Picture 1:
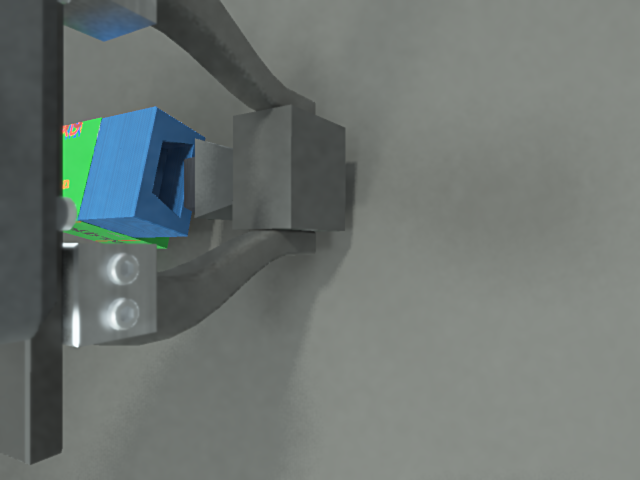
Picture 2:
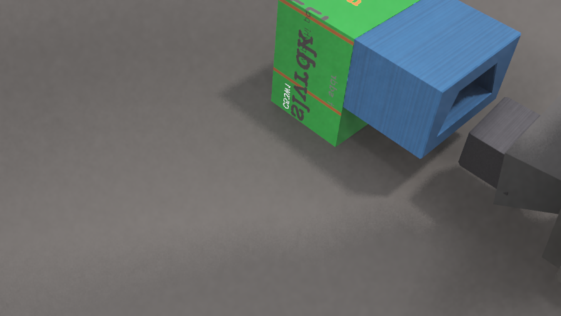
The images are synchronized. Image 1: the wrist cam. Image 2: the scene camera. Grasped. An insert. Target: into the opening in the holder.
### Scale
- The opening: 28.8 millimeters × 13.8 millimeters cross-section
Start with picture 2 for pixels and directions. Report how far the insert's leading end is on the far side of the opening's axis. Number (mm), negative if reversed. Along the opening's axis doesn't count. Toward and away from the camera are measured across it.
-0.2
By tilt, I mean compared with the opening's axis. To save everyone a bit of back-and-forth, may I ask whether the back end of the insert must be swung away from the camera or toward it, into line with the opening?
Away
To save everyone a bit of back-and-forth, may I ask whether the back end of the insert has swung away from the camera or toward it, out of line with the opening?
Toward
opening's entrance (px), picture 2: [471, 96]
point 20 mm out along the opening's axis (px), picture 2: [532, 131]
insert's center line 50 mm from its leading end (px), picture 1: [310, 174]
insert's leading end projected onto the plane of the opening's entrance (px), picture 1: [179, 186]
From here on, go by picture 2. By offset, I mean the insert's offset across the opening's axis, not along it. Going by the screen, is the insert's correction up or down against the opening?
The correction is up on the screen.
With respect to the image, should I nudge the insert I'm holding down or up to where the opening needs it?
up
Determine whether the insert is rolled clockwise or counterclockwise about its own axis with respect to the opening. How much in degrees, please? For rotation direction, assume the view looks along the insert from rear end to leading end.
counterclockwise, 14.0°
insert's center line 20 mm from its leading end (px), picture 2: [546, 162]
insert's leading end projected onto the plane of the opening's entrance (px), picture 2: [461, 111]
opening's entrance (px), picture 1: [172, 173]
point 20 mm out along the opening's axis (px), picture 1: [214, 168]
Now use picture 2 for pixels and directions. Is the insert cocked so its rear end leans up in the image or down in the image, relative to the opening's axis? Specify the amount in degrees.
up, 0.9°
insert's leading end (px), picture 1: [195, 185]
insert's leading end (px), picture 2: [484, 125]
